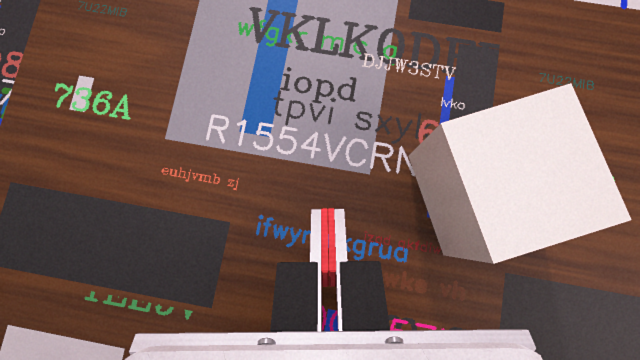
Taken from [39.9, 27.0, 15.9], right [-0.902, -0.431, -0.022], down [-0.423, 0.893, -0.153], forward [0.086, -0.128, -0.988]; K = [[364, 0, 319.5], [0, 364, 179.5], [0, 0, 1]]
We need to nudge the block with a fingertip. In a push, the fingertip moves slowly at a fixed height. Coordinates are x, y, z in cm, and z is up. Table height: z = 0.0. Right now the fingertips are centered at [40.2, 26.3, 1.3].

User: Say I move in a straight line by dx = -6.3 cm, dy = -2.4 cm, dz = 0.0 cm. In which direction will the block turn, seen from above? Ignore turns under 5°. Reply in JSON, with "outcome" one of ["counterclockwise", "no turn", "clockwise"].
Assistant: {"outcome": "counterclockwise"}
